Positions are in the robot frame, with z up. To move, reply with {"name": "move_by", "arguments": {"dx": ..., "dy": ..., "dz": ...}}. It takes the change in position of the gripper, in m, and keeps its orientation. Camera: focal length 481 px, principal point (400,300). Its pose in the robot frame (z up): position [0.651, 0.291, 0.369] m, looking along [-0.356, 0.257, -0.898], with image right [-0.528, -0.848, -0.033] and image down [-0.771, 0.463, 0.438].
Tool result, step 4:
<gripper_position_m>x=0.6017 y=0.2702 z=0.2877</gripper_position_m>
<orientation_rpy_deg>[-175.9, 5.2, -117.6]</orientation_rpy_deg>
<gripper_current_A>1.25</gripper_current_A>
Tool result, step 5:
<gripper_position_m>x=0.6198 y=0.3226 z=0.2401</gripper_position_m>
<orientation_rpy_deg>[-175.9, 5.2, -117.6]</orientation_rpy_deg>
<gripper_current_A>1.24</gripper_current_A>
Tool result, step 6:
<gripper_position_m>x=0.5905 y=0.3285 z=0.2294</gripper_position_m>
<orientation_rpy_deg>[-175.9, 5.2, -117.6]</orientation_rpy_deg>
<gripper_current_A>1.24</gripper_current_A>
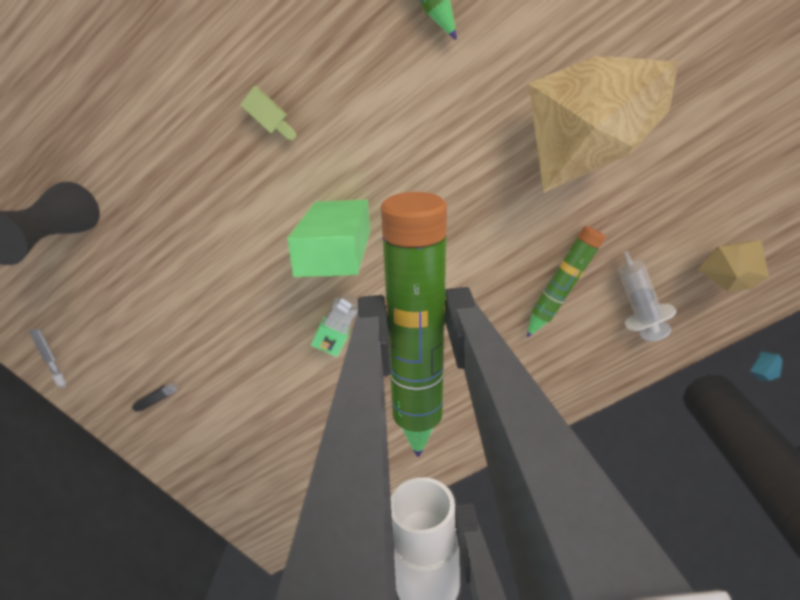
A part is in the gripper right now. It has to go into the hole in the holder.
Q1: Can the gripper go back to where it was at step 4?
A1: {"name": "move_by", "arguments": {"dx": 0.0112, "dy": -0.0583, "dz": 0.0583}}
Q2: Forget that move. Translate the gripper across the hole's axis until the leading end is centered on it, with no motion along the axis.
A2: {"name": "move_by", "arguments": {"dx": -0.0002, "dy": 0.0000, "dz": 0.0022}}
